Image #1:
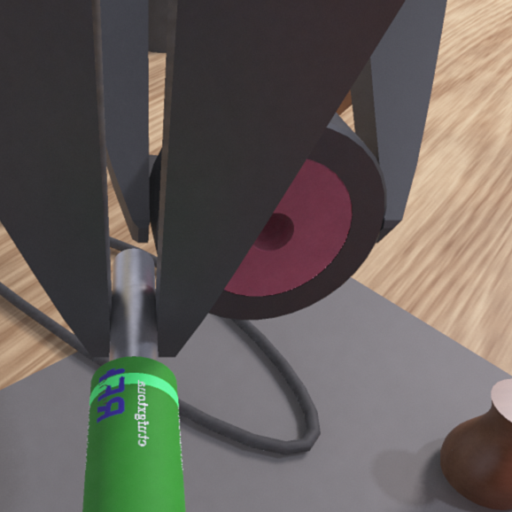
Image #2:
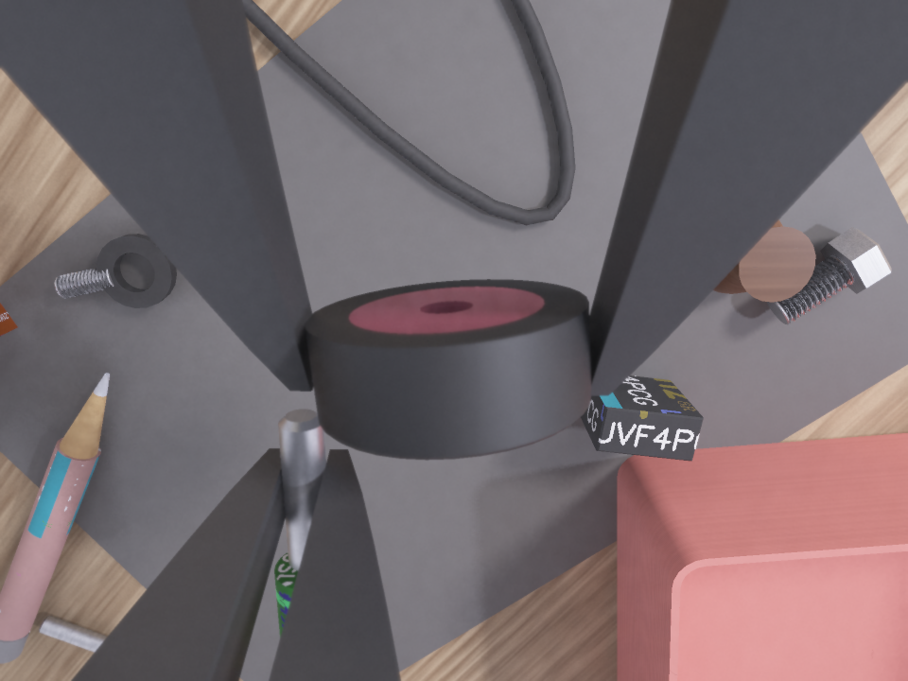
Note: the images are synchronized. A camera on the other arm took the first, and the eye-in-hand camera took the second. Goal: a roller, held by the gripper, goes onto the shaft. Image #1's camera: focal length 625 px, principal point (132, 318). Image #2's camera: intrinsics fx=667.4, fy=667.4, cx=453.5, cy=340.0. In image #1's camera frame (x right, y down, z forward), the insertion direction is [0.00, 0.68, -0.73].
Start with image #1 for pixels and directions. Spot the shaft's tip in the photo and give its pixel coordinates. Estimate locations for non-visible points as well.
(133, 261)

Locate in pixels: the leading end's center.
(271, 232)

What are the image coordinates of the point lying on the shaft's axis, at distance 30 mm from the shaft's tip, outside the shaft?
(133, 189)

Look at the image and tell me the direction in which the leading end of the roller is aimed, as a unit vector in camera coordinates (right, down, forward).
[0.09, 0.63, -0.77]

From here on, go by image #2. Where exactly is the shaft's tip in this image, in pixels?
(300, 415)

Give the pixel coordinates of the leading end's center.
(454, 401)

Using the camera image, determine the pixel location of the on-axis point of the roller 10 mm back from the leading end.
(450, 351)

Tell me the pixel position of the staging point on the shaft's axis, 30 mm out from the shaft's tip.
(291, 267)

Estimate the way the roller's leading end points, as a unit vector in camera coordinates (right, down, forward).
[0.08, 0.96, 0.27]

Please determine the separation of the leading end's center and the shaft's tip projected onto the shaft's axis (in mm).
5

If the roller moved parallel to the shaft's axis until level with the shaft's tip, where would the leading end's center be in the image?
(453, 426)

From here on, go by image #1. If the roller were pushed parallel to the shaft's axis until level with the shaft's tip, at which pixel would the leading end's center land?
(275, 247)

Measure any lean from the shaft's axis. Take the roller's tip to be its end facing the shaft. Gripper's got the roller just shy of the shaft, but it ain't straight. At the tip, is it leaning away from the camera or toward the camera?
Toward

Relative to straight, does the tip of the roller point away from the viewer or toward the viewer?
toward

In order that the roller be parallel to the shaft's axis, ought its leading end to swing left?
yes

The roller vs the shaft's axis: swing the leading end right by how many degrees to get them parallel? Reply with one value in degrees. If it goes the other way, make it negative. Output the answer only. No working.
-5.9
